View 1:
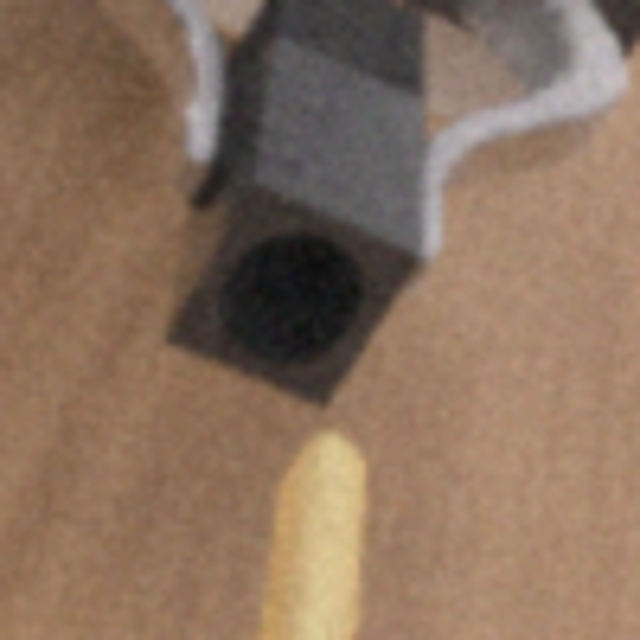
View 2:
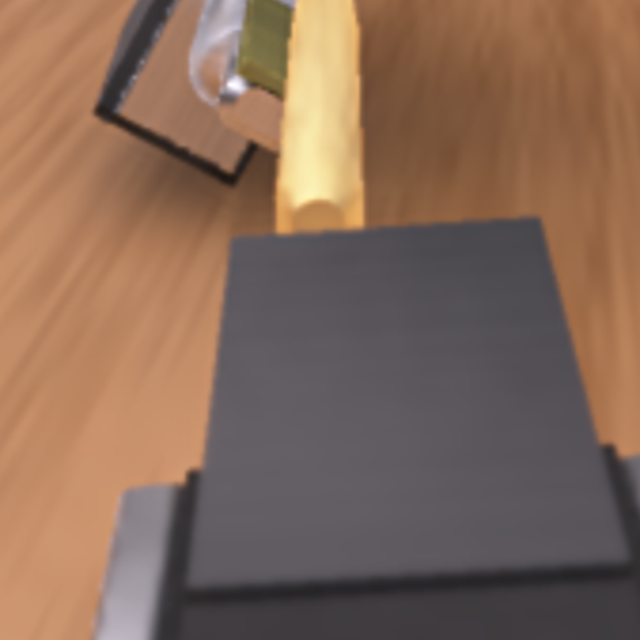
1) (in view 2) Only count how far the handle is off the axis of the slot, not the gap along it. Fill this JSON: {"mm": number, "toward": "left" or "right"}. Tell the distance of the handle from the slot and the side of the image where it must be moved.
{"mm": 4.3, "toward": "right"}

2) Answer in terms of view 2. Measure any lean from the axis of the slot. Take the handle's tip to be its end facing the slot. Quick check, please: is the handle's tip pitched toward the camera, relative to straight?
Yes
